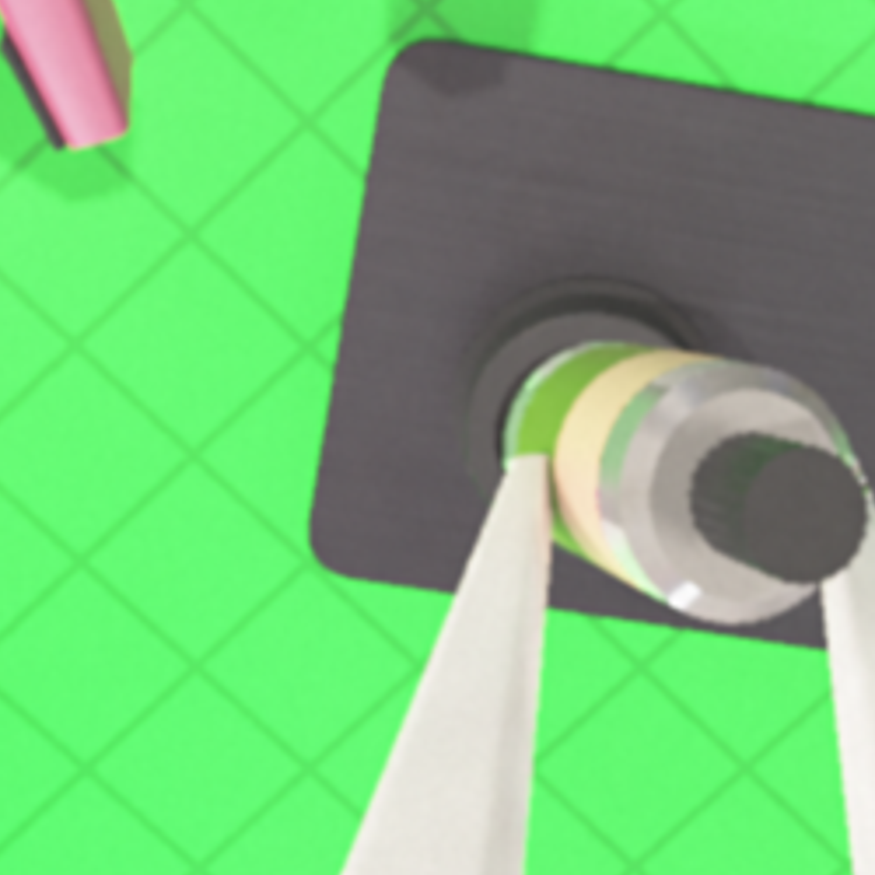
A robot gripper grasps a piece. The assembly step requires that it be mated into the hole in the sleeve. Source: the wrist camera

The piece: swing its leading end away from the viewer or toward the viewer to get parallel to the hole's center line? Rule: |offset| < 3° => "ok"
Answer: Toward

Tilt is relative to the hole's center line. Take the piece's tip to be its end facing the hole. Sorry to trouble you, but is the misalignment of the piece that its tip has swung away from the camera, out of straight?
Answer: Yes

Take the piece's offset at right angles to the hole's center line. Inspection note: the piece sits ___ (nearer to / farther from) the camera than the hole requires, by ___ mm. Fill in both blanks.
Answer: Nearer to, 18.7 mm

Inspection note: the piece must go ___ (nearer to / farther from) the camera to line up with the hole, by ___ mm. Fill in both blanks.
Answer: Farther from, 18.7 mm
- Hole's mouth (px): [590, 435]
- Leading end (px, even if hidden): [599, 444]
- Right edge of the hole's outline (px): [685, 423]
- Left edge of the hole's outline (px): [495, 446]
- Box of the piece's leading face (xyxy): [519, 360, 678, 529]
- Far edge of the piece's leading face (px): [614, 527]
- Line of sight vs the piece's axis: 18°
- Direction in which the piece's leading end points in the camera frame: [-0.31, 0.07, 0.95]
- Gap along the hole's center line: 52.4 mm
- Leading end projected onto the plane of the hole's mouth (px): [582, 299]
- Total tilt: 21°
